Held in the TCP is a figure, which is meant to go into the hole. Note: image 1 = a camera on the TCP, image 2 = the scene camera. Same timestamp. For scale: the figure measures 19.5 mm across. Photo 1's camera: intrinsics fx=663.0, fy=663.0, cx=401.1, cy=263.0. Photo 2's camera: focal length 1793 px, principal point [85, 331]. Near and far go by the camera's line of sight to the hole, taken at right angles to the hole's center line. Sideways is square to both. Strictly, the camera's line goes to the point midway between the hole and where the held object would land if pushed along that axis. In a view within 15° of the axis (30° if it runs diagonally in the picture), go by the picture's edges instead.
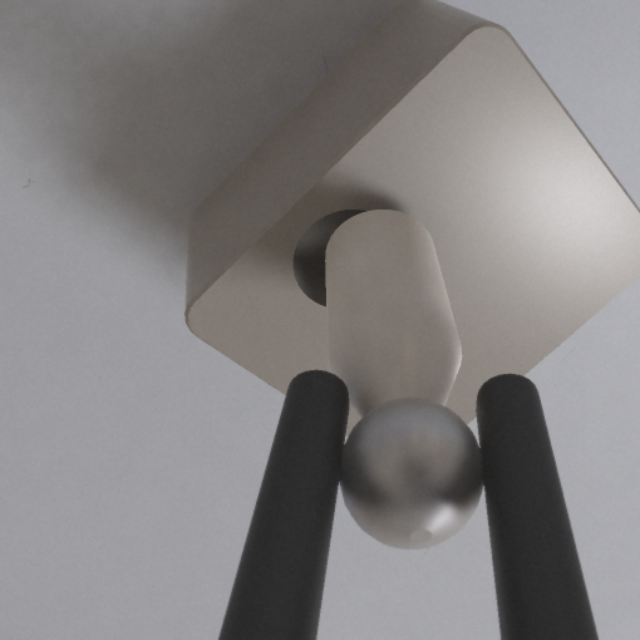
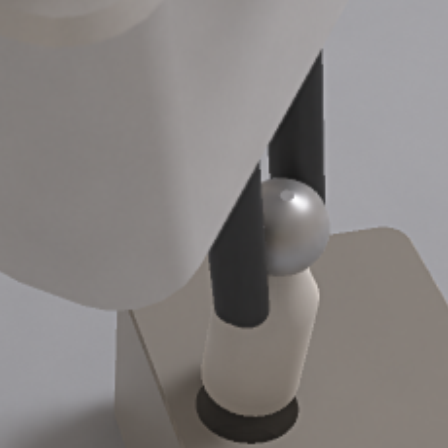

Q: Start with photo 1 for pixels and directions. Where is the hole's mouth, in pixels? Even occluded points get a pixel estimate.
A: [349, 261]
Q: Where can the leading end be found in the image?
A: [380, 255]
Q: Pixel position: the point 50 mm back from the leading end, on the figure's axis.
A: [414, 494]
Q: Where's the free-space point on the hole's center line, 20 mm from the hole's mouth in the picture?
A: [373, 319]
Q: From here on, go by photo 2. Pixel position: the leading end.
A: [249, 376]
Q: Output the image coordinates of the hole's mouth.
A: [247, 406]
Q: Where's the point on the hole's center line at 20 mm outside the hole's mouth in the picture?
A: [254, 332]
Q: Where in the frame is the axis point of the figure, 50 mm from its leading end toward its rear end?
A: [282, 215]
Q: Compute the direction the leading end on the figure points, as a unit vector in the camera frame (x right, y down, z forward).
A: [-0.04, 0.59, 0.81]
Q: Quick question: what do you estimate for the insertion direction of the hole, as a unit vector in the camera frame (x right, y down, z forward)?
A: [-0.01, 0.73, 0.69]
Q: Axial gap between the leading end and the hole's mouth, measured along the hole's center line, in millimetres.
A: 2.8 mm
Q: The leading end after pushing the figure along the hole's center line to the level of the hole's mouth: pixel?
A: [248, 386]
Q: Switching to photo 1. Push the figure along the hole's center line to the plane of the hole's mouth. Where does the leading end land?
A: [376, 248]
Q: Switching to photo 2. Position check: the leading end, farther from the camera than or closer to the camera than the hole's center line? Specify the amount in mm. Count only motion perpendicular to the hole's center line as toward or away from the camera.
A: Farther, 5.5 mm
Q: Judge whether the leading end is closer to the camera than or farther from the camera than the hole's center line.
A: Farther
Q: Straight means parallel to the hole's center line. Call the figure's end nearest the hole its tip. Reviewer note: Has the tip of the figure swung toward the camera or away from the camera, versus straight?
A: The tip has swung 10° away from the camera.
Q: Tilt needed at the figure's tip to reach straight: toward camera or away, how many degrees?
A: Toward, 10°
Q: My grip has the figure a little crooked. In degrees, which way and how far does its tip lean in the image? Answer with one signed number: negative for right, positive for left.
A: 3°
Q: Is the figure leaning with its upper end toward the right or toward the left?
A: Its upper end is leaning toward the right.
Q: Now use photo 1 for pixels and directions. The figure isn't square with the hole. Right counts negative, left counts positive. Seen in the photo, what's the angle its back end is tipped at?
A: 10°
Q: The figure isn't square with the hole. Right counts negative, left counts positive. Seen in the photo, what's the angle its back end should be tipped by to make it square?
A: -10°
